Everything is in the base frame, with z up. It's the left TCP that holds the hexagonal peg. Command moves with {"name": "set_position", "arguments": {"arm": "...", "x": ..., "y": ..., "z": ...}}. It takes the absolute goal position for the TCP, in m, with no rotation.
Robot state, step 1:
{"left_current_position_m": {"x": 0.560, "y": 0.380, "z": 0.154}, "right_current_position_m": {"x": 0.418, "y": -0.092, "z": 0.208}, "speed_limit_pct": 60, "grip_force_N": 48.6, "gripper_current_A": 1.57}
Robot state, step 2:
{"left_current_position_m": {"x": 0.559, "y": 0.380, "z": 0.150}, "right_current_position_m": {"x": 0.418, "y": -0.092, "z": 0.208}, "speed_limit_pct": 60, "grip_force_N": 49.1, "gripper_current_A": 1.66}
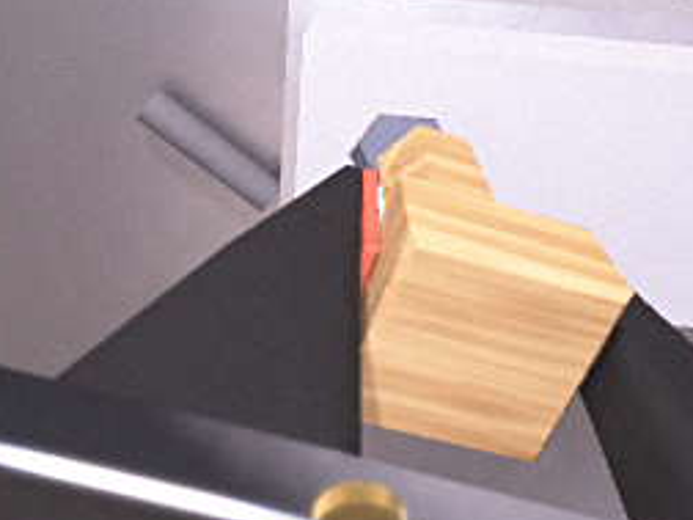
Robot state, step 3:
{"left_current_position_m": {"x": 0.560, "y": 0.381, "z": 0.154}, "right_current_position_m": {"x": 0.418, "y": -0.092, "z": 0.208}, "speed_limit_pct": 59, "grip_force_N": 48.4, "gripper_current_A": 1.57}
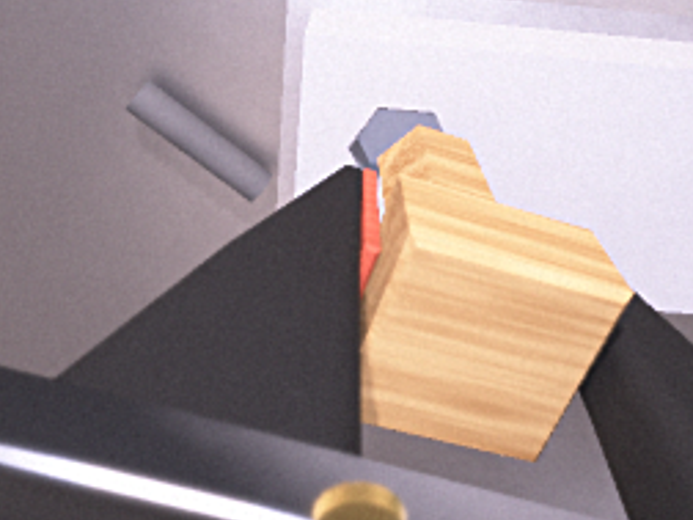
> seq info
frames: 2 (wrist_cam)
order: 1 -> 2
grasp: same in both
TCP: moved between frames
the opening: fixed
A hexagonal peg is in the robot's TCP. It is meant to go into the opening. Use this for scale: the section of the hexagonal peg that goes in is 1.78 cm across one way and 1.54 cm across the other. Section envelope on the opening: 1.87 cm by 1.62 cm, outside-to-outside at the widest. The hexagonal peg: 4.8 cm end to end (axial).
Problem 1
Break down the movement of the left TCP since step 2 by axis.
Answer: {"x": 0.001, "y": 0.001, "z": 0.004}
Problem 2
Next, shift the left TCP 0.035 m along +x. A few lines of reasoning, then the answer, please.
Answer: Now at {"x": 0.560, "y": 0.381, "z": 0.154}
Move by {"x": 0.035, "y": 0.000, "z": 0.000}
x: 0.560 + 0.035 = 0.595
y: 0.381 + 0.000 = 0.381
z: 0.154 + 0.000 = 0.154
Final answer: {"name": "set_position", "arguments": {"arm": "left", "x": 0.595, "y": 0.381, "z": 0.154}}
